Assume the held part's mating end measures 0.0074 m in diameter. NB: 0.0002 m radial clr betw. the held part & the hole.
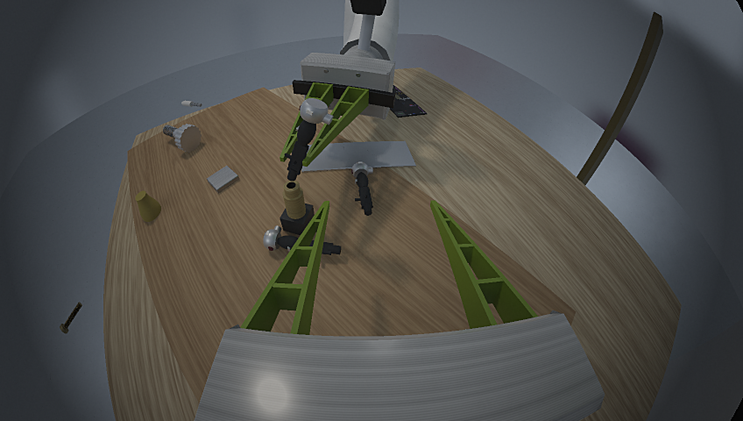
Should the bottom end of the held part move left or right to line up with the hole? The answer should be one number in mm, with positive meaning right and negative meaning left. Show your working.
Tip at x=291, y=178, hole at x=291, y=185
Gap along the axis ≈ 6.7 mm
Pushed straight in, it lands at x=292, y=184
Its miss has a component of 1.5 px right
Scale that way ≈ 1.22 px/mm
Offset = 1.5 / 1.22 = 1.2 mm
Answer: -1.2
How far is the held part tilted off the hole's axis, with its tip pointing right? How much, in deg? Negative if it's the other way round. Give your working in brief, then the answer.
Tip at x=291, y=178
50 mm back along its center line: x=309, y=124
If it were straight, that would be at x=282, y=123
The difference has a component of 26.1 px right
At about 1.46 px/mm, that's 26.1 / 1.46 = 17.9 mm
Its rear end leans asin(17.9 / 50) = 21° that way, so its tip points left
Answer: -21
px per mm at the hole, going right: 1.2
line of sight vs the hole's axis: 47 degrees
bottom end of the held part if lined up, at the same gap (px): x=290, y=179
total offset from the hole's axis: 1.5 mm
